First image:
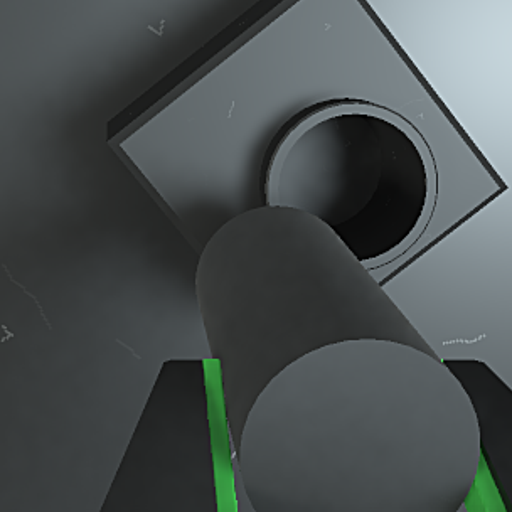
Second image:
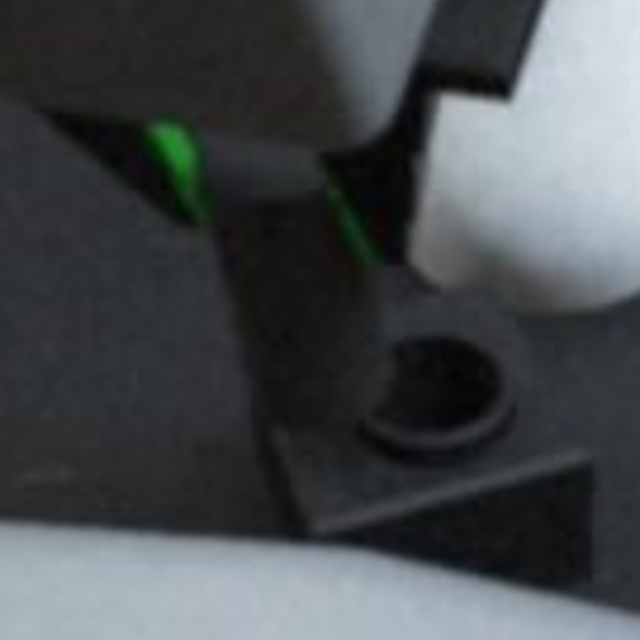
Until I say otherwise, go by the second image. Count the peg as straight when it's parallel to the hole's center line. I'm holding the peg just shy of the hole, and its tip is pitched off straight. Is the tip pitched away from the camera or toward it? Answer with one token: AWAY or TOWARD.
AWAY

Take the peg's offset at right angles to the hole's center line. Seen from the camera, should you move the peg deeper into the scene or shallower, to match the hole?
Deeper

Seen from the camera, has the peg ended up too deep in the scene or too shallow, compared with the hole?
Too shallow

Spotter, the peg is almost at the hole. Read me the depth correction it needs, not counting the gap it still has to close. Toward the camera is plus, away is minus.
-5 mm

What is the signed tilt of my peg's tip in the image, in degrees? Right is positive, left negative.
2°

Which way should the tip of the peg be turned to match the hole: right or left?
Left

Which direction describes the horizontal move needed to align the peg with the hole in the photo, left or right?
Right
